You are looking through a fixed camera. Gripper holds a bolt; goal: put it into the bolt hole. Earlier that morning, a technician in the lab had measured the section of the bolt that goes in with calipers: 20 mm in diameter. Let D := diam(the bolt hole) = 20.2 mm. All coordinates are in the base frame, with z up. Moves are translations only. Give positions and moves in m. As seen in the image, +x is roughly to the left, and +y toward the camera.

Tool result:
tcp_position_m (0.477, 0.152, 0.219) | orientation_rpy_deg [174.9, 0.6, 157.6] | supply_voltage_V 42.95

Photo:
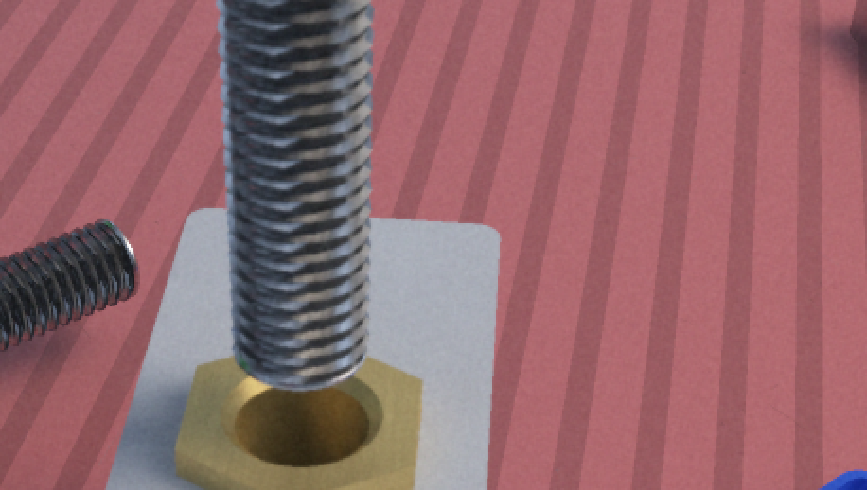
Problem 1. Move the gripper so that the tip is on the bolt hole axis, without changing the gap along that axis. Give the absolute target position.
(0.477, 0.152, 0.219)
